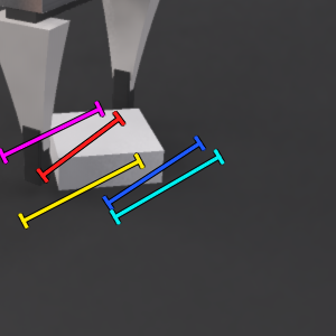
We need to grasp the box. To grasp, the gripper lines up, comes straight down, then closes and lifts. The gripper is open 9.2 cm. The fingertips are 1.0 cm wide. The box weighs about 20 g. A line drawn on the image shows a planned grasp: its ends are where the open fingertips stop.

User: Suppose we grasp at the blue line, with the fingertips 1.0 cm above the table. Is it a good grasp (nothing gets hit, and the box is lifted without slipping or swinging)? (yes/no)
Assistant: no
